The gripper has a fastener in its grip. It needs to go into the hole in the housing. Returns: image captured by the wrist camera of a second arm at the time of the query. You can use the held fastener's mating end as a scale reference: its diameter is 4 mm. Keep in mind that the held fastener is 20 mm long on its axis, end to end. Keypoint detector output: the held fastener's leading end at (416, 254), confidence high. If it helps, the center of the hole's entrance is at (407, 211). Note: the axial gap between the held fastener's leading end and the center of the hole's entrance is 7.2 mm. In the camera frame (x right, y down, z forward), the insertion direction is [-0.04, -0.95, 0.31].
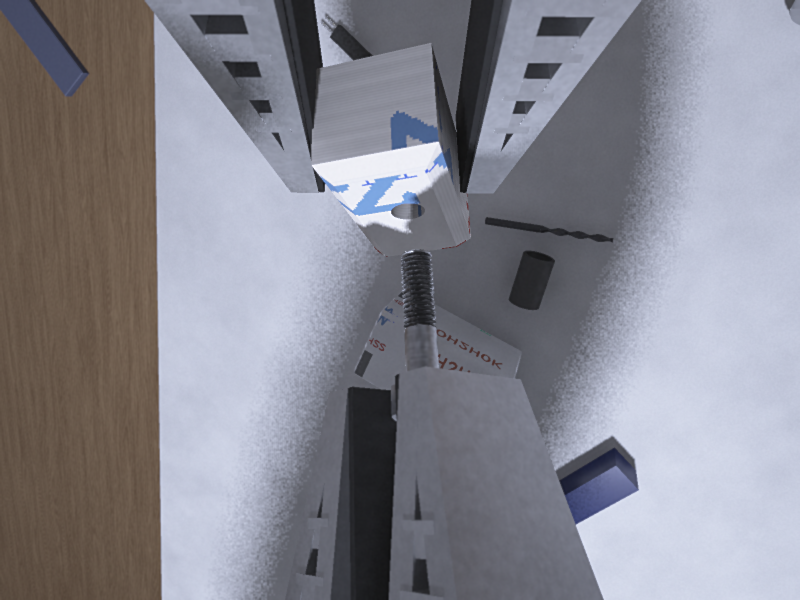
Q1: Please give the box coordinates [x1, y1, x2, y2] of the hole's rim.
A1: [390, 203, 425, 219]

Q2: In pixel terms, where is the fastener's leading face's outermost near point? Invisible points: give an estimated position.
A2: (415, 248)

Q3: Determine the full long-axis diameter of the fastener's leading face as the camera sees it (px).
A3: 32 px

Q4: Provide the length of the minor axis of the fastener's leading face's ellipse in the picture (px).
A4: 12 px

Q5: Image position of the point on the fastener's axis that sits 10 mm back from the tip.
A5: (420, 331)

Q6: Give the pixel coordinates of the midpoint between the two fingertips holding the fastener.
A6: (422, 386)

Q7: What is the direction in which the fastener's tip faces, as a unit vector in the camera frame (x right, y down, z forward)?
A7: [-0.04, -0.95, 0.31]

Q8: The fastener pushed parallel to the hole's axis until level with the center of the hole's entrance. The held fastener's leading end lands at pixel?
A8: (413, 203)

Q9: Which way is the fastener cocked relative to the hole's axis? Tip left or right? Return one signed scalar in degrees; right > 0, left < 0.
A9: 0

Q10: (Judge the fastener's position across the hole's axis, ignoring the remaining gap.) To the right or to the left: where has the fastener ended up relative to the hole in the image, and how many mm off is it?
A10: To the right, 0.8 mm

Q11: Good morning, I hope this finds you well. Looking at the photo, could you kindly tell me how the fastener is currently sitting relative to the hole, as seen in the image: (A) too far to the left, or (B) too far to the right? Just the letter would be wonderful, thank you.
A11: B

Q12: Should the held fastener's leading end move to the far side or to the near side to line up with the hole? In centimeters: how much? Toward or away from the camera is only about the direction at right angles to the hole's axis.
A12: far side, 0.21 cm
